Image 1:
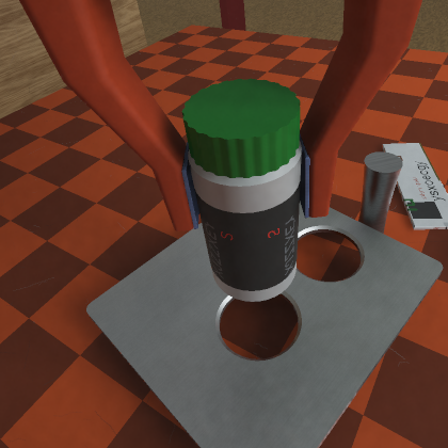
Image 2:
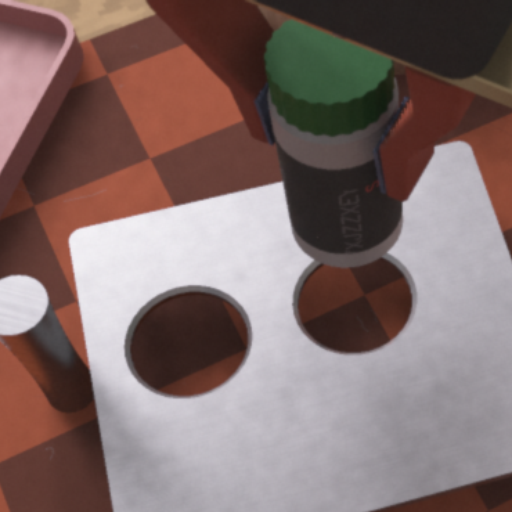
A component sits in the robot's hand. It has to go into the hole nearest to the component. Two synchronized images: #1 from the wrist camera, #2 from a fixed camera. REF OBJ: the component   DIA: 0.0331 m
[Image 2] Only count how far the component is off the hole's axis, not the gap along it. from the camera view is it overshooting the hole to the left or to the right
to the right

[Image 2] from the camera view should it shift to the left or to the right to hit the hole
to the left

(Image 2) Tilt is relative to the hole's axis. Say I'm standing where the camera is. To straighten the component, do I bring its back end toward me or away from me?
Toward

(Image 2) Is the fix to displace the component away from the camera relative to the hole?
No

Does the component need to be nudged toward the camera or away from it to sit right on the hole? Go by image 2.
Toward it
